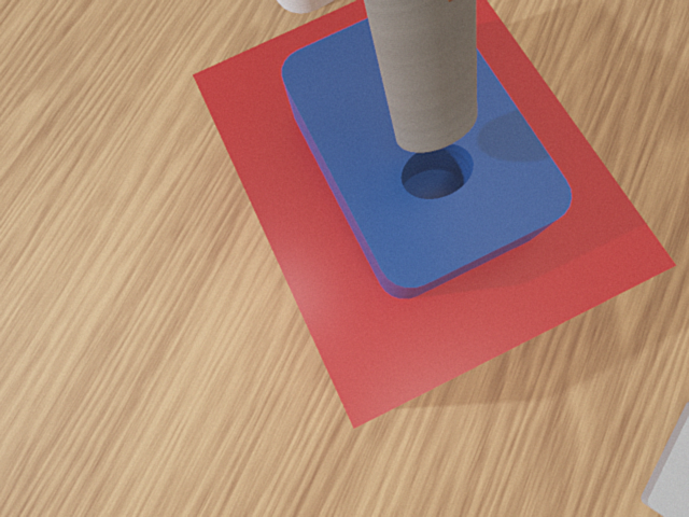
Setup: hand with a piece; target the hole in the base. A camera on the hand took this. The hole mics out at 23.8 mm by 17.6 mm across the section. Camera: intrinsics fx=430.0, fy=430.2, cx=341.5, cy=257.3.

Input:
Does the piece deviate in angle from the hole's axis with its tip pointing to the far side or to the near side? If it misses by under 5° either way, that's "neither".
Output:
Near side

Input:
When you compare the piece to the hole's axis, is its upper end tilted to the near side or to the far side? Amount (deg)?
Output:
11.4° to the far side

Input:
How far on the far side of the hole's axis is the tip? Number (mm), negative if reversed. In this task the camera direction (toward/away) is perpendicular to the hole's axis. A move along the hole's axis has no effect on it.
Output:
4.2

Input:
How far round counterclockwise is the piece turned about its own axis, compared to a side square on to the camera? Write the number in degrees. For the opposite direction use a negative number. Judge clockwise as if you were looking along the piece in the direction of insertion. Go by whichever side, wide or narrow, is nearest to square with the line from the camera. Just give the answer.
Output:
24.4

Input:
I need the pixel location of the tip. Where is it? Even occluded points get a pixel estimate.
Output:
(436, 128)

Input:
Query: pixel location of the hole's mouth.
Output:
(437, 170)

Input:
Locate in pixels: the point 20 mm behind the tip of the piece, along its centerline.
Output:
(429, 67)

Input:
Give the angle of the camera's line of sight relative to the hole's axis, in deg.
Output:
26.5

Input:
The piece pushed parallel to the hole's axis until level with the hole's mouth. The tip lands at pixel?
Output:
(428, 155)

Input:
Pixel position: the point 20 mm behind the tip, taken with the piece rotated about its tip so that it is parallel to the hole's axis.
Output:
(448, 83)
